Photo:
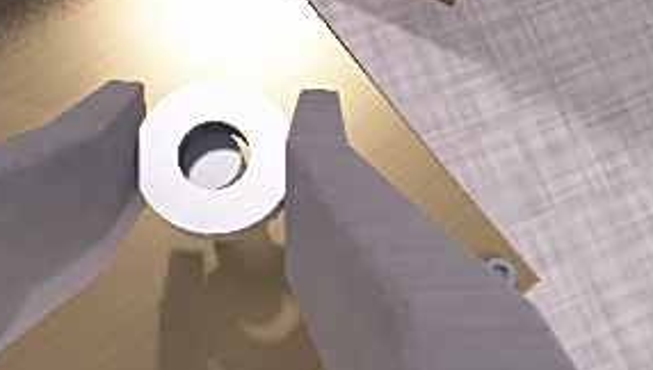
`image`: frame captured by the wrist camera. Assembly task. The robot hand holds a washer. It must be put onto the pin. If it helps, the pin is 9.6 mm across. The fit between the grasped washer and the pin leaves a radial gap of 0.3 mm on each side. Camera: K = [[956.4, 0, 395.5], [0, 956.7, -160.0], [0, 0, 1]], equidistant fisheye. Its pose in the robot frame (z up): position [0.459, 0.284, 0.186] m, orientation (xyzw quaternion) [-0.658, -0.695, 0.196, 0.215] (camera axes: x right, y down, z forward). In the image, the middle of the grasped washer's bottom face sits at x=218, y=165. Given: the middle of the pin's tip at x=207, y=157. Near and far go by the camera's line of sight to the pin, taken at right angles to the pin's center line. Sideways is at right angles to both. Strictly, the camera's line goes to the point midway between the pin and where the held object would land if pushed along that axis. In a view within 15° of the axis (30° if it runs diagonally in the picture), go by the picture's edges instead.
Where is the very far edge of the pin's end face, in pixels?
x=192, y=129
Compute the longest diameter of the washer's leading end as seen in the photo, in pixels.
156
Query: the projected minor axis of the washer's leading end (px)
147
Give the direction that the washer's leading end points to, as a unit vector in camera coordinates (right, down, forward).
[-0.03, 0.60, 0.80]
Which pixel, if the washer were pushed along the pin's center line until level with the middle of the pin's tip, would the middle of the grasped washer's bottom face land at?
x=219, y=167
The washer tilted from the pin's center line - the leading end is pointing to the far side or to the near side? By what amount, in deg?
3.0° to the near side
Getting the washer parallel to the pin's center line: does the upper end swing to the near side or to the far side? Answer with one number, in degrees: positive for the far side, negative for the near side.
-3.0
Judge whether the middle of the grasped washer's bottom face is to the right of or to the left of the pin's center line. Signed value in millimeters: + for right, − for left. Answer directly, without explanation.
1
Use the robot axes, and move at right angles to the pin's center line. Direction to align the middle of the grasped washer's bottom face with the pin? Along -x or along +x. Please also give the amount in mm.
1 mm -x
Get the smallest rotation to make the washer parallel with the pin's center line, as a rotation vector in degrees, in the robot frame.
[-1, 3, 0]
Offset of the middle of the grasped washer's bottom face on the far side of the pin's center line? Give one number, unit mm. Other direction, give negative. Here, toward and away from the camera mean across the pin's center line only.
-2
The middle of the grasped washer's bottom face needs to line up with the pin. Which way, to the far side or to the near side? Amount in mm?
2 mm to the far side
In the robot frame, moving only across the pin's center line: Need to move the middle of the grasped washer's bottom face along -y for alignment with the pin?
Yes
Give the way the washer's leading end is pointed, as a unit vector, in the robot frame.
[0.05, 0.01, -1.00]
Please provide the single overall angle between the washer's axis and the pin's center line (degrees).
3.2
